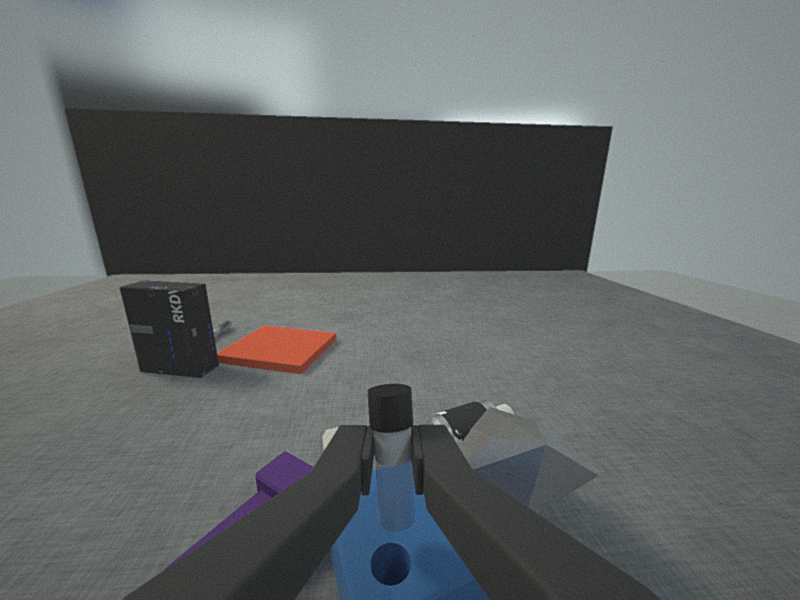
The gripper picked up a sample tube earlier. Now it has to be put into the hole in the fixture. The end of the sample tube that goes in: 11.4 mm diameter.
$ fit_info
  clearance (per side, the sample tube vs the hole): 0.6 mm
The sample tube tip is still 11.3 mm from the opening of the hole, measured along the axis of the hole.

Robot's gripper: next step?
Swing the sample tube's tail end 4 degrees right and 16 degrees to the near side, pivoting on its leading end. Move the sample tube 2 mm left and 5 mm to the near side. Then push it straight in.
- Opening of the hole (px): (390, 562)
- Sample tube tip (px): (397, 520)
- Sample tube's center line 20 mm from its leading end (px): (393, 456)
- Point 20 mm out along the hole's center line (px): (390, 512)
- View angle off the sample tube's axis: 56 degrees
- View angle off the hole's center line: 35 degrees
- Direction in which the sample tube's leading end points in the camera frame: [0.06, 1.00, 0.01]
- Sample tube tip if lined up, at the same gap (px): (390, 535)
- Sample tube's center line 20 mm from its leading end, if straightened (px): (397, 468)
